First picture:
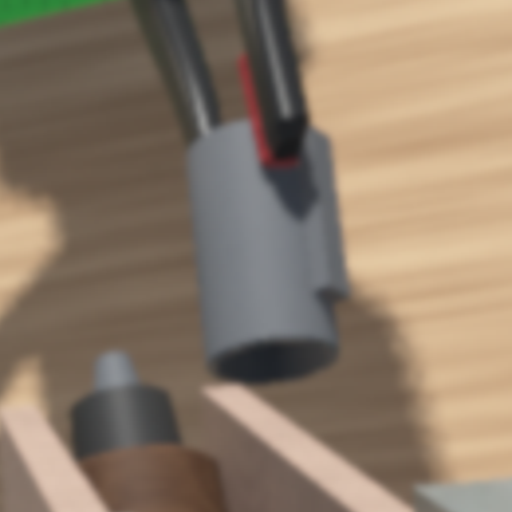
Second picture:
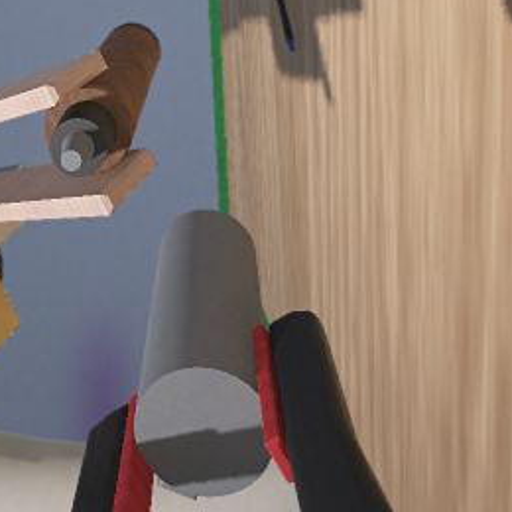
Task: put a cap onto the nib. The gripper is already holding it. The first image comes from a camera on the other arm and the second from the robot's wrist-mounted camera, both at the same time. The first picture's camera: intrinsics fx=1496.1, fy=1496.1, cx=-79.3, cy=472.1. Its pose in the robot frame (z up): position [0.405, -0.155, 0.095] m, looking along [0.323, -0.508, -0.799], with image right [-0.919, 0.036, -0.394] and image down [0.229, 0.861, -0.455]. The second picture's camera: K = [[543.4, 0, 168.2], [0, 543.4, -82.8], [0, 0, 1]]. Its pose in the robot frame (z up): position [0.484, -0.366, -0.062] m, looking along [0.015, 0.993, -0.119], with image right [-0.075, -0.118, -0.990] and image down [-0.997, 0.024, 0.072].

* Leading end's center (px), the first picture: (272, 363)
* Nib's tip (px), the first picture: (112, 359)
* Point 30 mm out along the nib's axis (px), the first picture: (76, 148)
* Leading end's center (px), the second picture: (207, 254)
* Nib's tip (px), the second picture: (71, 160)
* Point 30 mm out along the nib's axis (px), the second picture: (18, 254)
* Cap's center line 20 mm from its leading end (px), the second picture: (205, 349)
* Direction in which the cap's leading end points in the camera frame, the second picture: [0.09, -0.09, 0.99]
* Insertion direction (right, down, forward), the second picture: [0.06, 0.01, 1.00]
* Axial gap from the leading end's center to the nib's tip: 5.0 mm
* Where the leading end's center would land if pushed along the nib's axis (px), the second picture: (207, 238)
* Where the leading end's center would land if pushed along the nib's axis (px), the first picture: (279, 397)

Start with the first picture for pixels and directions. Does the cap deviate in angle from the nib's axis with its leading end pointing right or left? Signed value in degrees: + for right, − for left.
-5

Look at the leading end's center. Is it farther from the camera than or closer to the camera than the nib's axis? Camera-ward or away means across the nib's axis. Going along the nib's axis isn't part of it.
Farther

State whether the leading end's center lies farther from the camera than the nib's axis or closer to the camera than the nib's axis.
Farther

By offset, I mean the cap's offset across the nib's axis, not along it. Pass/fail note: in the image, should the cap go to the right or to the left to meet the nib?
To the left

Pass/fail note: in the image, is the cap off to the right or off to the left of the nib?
Off to the right

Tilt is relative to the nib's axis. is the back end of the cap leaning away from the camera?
no

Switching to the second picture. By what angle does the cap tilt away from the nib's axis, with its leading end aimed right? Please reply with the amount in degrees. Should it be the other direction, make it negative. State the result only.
0
